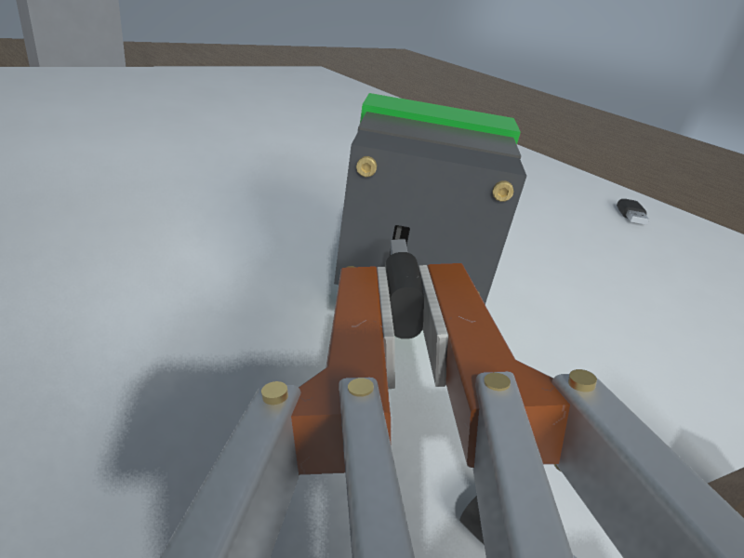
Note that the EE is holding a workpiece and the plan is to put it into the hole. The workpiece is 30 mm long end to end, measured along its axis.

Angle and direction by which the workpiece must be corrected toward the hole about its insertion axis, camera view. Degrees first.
10° clockwise
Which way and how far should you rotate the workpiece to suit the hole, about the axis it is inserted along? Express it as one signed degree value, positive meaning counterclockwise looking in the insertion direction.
-10°
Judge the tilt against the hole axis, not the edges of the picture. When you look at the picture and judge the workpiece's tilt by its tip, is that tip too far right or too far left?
The tip is too far left.
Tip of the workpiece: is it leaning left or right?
Left.
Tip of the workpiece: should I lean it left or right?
Right.
